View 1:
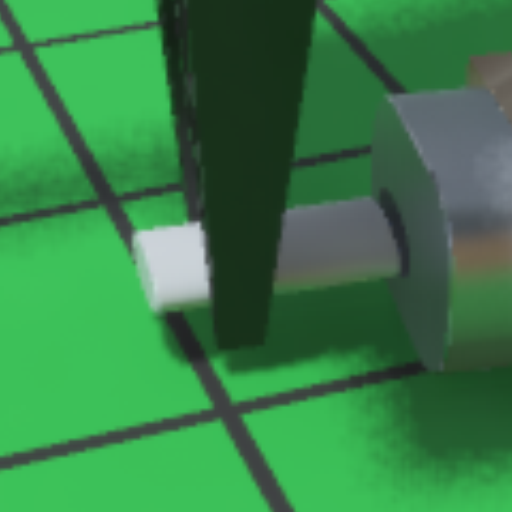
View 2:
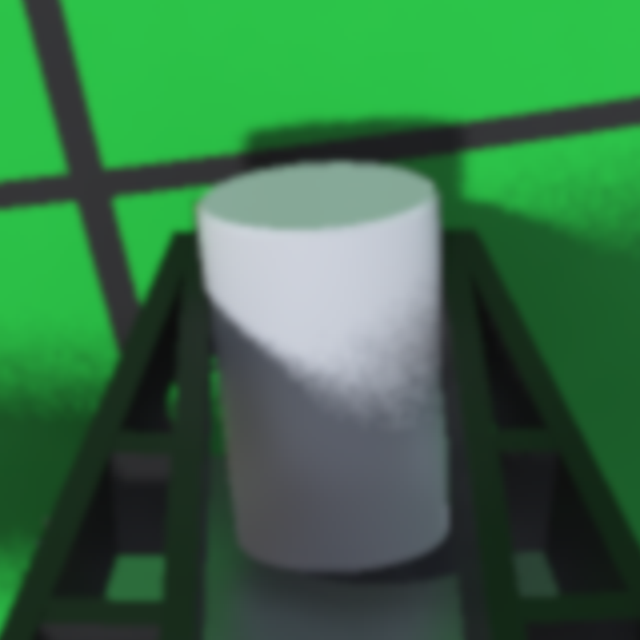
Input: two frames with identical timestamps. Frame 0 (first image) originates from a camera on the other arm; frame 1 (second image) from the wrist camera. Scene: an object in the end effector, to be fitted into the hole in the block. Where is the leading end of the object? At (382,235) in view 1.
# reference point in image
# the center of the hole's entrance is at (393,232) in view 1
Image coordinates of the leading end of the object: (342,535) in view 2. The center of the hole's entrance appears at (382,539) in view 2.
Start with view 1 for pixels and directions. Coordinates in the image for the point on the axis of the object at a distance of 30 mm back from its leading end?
(161,270)
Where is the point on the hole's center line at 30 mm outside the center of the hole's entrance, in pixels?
(173,257)
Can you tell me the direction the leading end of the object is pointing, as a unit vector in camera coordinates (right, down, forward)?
[0.97, -0.18, 0.16]
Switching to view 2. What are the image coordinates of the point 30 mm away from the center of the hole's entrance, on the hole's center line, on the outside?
(397,235)
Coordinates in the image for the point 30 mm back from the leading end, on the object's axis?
(319,224)
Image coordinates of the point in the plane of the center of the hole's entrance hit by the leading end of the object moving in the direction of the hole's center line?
(342,557)
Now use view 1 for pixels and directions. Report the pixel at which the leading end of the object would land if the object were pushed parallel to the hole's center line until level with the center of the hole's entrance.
(400,233)
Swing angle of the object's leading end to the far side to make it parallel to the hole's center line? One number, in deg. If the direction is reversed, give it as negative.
-3
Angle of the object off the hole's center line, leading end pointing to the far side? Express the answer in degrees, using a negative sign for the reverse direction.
3
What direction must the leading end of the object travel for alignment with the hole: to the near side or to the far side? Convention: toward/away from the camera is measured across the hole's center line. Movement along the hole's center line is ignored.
far side
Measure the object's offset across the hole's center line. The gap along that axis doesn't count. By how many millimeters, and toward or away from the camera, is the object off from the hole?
4 mm toward the camera.
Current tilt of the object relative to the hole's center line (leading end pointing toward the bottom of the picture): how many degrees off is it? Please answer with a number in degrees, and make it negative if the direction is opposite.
-2
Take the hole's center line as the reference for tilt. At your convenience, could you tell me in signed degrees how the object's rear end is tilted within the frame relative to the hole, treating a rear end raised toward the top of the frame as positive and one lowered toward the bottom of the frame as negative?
-2°
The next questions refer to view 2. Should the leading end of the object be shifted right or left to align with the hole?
right
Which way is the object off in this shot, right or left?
It's off to the left.
